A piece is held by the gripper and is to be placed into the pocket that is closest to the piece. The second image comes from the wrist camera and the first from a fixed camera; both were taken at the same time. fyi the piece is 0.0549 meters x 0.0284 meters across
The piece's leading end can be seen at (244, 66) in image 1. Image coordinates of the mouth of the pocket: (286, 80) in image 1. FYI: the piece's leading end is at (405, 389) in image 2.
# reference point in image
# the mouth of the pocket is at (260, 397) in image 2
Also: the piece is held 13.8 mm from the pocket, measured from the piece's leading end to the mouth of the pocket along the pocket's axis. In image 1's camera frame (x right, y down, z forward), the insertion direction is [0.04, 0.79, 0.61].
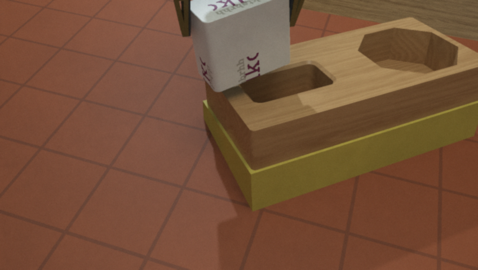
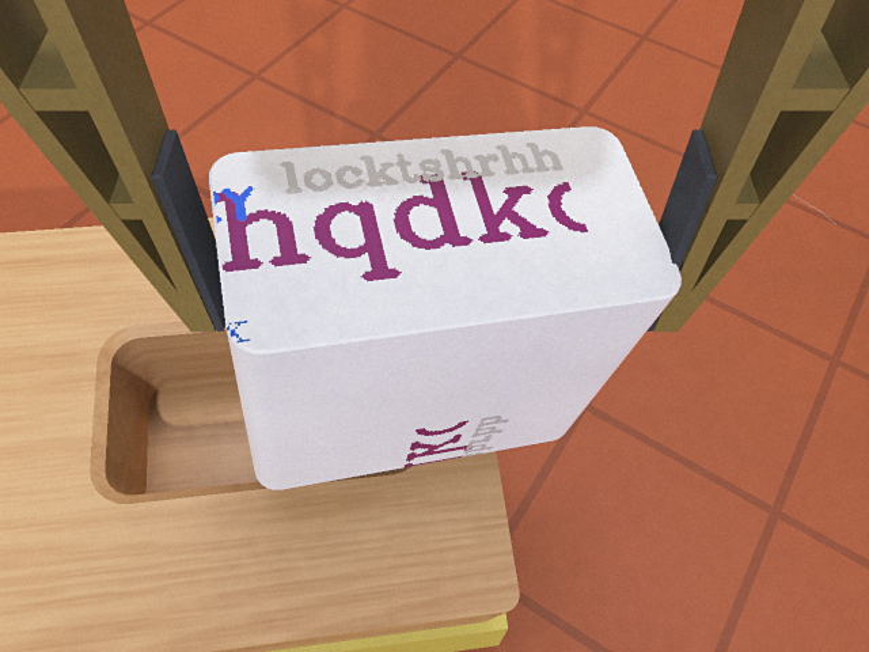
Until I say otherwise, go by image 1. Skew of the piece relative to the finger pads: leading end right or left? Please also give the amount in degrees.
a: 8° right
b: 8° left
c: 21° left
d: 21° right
a

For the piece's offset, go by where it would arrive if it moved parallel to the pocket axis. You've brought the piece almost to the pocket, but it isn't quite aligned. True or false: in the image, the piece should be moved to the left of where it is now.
False

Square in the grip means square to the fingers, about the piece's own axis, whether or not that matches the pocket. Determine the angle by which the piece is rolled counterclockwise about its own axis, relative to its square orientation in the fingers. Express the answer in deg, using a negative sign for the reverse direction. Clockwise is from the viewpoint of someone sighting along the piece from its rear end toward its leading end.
13

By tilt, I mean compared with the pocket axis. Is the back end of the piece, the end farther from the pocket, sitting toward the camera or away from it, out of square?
Toward the camera

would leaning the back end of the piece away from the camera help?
yes

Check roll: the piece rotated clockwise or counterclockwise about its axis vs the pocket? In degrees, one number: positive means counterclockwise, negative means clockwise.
6

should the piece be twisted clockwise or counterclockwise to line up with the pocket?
clockwise

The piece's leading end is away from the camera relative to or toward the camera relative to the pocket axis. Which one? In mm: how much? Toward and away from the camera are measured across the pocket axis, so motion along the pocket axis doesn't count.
6.0 mm toward

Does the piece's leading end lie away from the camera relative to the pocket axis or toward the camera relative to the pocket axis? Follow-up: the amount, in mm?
6.0 mm toward

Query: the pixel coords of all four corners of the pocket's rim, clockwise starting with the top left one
(236, 79), (312, 60), (336, 81), (256, 102)

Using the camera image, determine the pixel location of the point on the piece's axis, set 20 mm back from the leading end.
(241, 40)

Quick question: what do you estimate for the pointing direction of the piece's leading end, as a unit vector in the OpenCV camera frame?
[0.09, 0.72, 0.69]

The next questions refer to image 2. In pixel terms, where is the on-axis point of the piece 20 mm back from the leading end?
(419, 334)

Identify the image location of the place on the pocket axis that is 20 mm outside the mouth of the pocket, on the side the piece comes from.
(243, 357)

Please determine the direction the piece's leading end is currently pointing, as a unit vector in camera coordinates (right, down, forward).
[-0.14, 0.49, 0.86]

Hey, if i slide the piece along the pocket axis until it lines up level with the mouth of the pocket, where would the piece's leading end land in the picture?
(403, 413)

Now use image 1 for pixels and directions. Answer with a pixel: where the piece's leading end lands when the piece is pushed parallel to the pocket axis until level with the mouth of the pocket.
(245, 85)
